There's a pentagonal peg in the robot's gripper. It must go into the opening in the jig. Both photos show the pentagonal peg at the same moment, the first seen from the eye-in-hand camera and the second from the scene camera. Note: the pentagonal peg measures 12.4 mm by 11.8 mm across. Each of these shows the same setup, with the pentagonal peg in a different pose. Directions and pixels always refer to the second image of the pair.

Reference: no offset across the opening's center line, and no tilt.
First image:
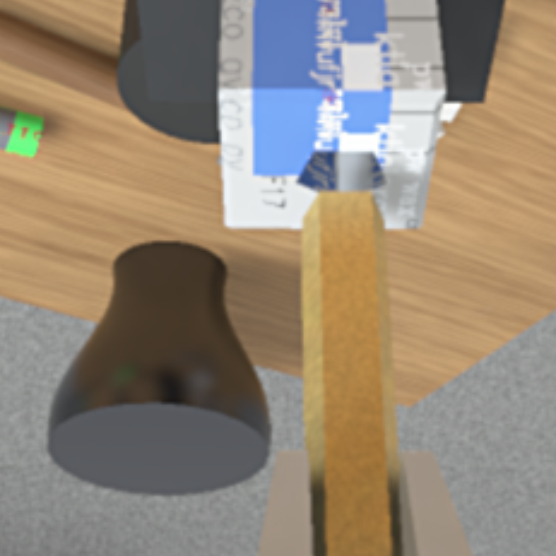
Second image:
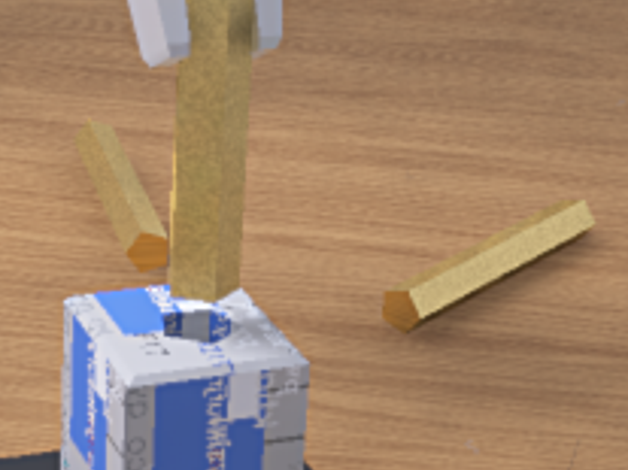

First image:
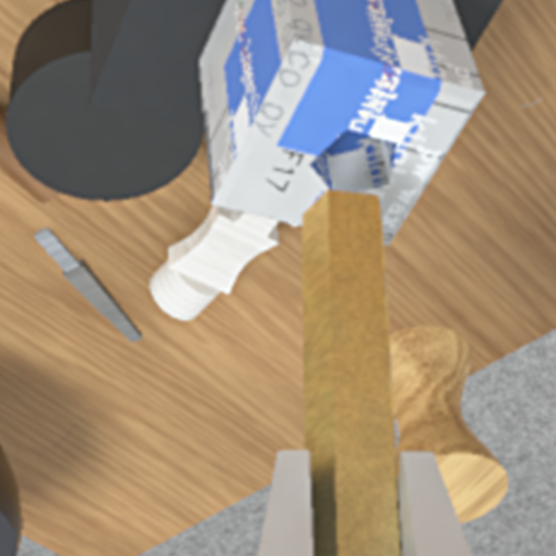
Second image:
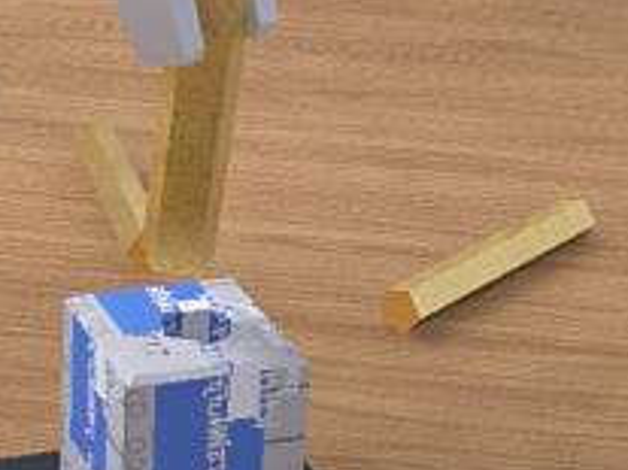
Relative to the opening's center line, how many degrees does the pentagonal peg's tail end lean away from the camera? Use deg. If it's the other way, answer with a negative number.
-13
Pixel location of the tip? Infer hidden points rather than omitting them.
(177, 255)

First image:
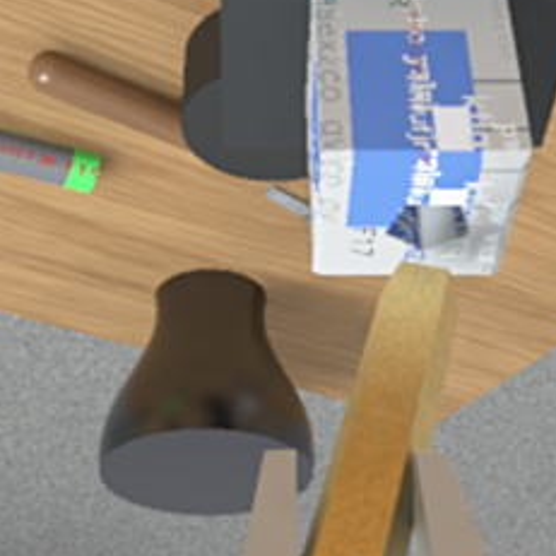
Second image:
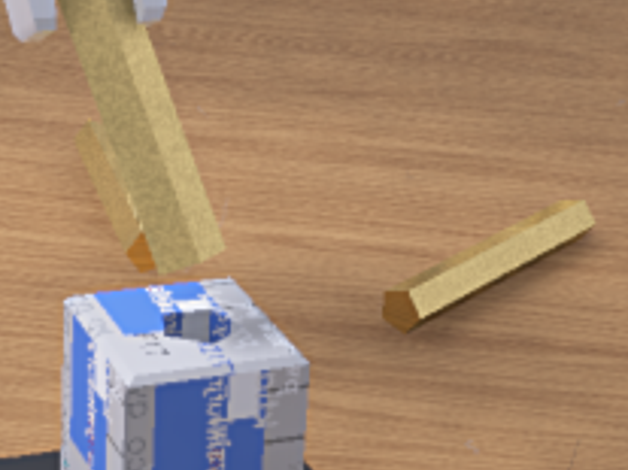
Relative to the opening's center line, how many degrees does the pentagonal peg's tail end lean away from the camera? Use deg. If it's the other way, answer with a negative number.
16
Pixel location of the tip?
(189, 261)

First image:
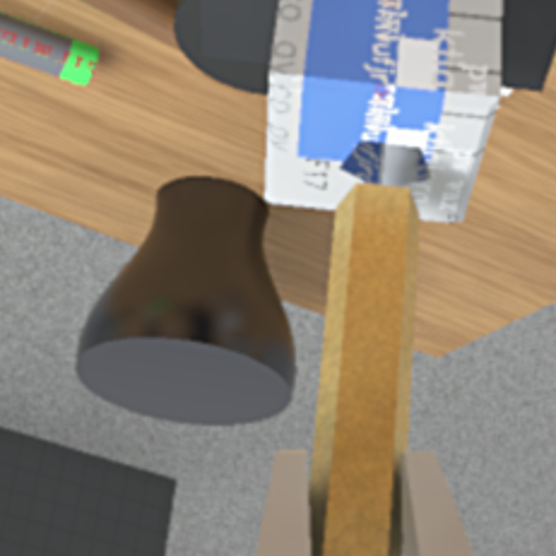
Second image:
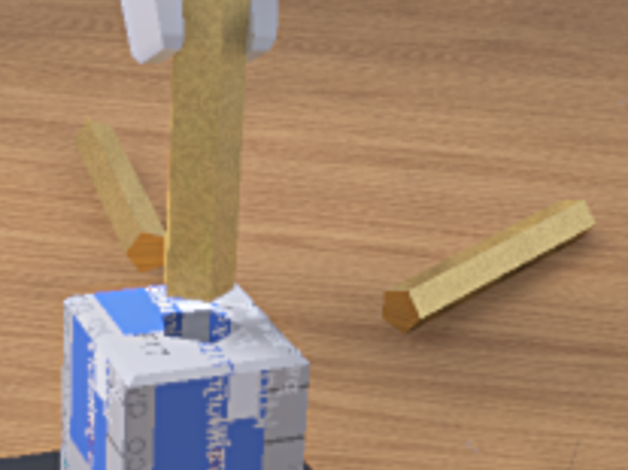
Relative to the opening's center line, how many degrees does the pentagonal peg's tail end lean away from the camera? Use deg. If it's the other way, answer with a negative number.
0
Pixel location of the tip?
(196, 288)

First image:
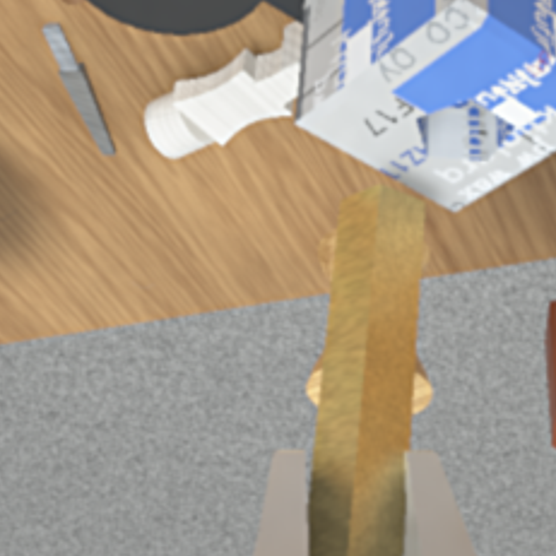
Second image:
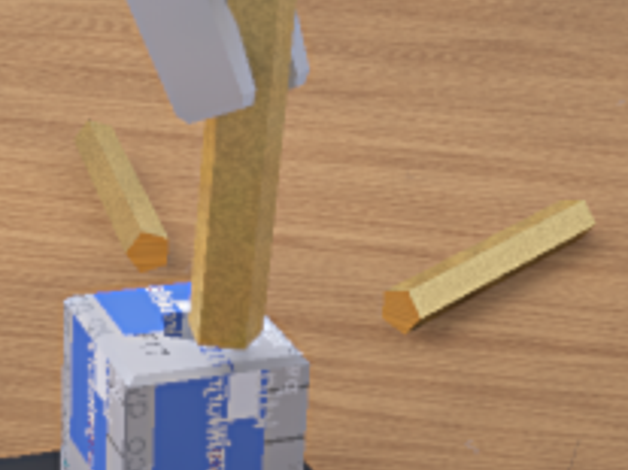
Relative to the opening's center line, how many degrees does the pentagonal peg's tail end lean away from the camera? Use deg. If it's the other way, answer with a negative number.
-4
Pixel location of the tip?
(224, 332)
